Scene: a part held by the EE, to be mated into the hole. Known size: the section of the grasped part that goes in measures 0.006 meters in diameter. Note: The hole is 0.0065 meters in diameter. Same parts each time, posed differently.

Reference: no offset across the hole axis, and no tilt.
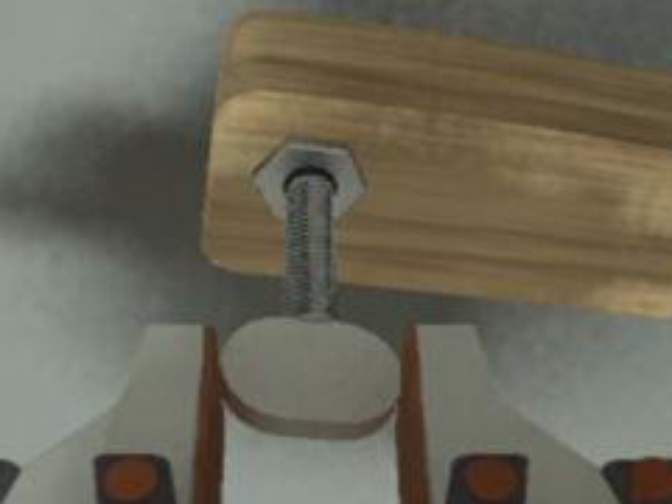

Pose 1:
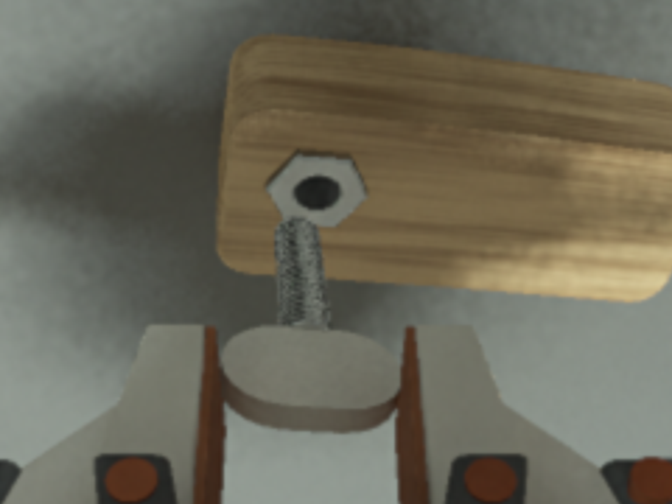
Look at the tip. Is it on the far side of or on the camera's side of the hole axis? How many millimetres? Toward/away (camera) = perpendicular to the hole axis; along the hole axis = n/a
4 mm to the camera's side

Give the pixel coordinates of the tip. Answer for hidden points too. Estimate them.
[296, 234]

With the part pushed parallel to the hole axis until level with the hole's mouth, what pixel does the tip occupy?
[292, 174]

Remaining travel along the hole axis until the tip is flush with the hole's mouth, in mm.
12 mm

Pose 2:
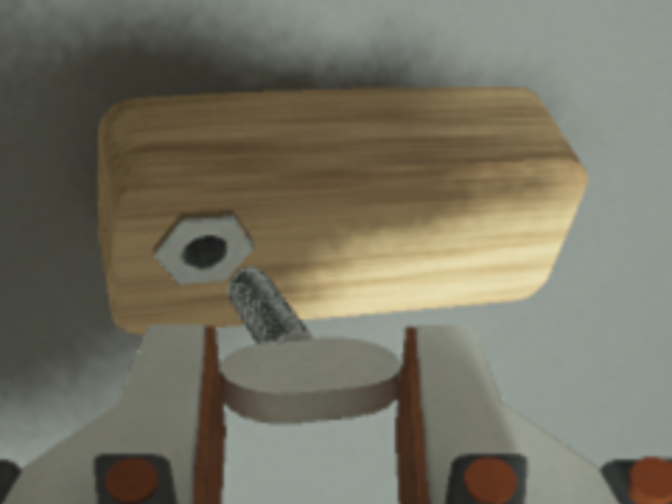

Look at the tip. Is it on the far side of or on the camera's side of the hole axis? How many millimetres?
4 mm to the camera's side

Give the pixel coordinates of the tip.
[248, 288]

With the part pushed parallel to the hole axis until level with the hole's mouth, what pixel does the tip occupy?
[230, 226]

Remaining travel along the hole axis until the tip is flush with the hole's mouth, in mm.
12 mm

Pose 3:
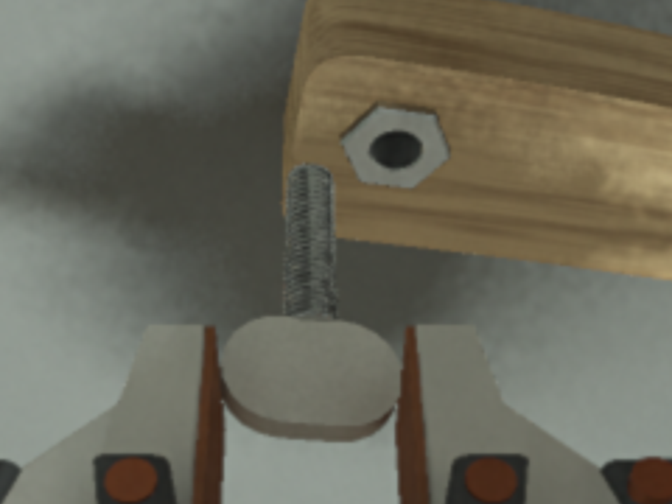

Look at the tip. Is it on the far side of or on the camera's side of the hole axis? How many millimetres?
1 mm to the camera's side

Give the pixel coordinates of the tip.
[310, 179]

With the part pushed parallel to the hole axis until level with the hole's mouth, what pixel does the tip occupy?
[310, 148]

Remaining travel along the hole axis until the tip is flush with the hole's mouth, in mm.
6 mm
